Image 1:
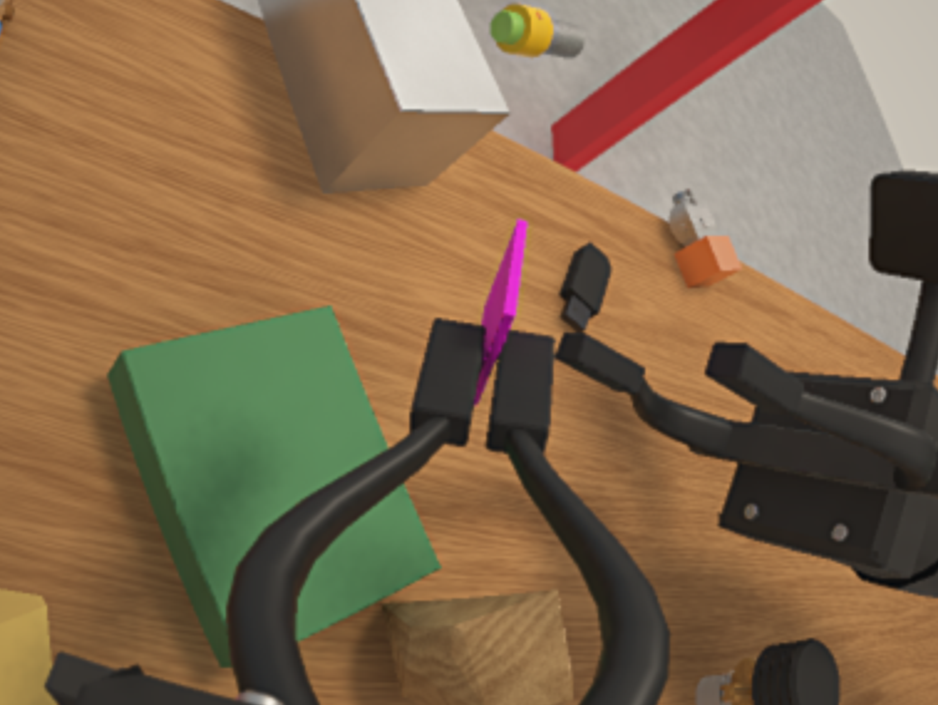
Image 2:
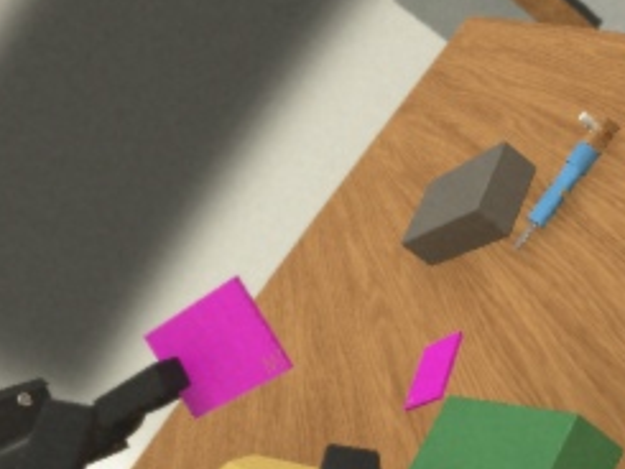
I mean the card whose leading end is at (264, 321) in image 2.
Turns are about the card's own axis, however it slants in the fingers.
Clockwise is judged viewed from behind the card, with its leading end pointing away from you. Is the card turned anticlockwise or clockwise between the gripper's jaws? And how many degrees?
10° clockwise
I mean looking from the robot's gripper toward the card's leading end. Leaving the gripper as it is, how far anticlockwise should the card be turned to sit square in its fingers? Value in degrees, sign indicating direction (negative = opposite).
10
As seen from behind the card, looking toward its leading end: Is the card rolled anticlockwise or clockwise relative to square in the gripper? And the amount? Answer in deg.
10° clockwise
